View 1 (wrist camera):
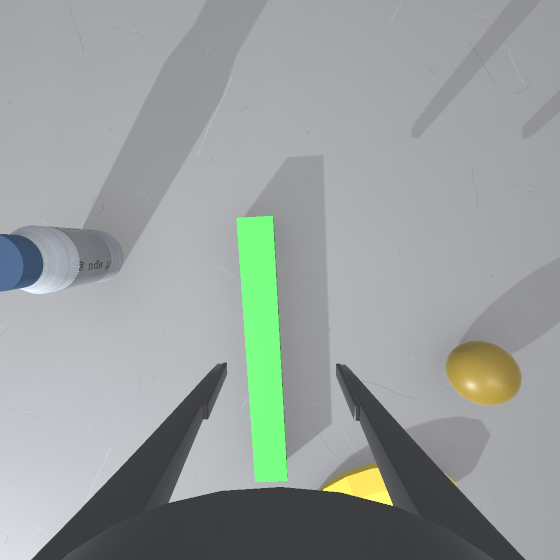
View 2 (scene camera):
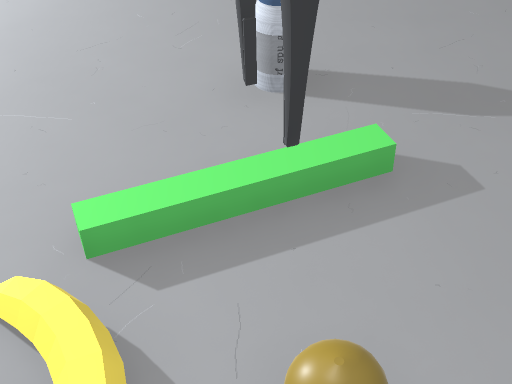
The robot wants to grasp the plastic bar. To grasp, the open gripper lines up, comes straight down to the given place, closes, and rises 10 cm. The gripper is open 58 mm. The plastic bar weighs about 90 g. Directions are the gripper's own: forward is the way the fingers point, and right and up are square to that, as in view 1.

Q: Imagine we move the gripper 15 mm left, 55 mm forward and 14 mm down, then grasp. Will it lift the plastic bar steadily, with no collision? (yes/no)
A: yes
